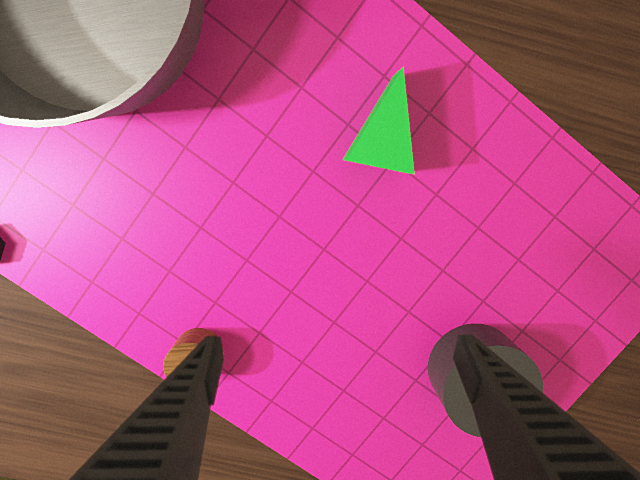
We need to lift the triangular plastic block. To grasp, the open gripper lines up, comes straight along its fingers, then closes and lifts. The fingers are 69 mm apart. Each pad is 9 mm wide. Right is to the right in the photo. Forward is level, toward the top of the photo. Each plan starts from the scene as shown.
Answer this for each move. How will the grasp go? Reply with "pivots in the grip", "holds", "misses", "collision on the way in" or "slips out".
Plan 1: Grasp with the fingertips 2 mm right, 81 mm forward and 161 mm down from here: collision on the way in
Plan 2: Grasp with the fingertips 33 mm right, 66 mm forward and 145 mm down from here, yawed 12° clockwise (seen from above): holds
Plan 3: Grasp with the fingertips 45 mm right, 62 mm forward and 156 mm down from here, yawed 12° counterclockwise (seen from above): holds
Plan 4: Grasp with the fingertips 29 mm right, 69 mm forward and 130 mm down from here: misses
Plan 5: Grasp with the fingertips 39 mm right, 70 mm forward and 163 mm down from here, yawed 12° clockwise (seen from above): holds
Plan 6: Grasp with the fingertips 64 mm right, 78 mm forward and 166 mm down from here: collision on the way in
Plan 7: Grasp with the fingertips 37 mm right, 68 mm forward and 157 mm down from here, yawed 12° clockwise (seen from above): holds
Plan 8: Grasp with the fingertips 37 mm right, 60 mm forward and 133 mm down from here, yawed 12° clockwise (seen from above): misses
